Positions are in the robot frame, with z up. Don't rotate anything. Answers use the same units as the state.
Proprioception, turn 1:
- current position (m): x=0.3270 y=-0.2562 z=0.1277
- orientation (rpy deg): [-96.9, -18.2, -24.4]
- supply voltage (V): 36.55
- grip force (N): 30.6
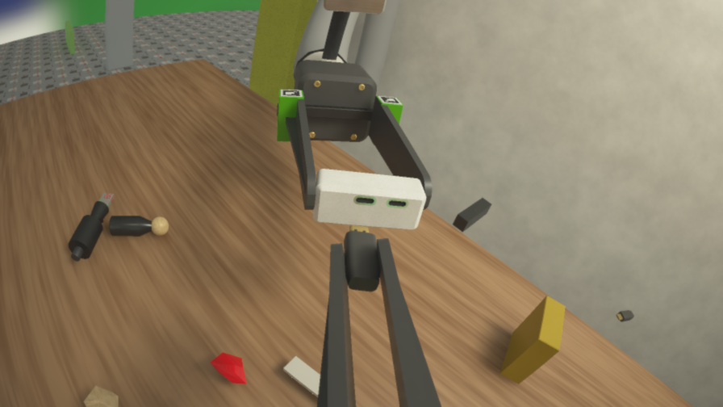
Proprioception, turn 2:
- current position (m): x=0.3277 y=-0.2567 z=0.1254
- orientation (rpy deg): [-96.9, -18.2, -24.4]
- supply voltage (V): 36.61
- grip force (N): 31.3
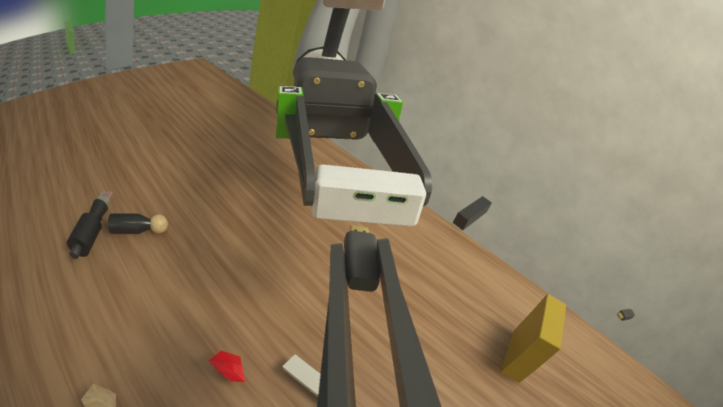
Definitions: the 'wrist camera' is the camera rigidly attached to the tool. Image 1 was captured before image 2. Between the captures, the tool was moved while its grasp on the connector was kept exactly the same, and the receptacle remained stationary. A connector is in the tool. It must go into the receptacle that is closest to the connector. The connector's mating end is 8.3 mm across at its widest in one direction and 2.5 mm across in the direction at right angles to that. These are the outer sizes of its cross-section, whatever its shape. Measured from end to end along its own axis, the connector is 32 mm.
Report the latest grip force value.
31.3 N
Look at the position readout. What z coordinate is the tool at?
0.1254 m
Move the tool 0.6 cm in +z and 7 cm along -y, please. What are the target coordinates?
x=0.3277 y=-0.3267 z=0.1314
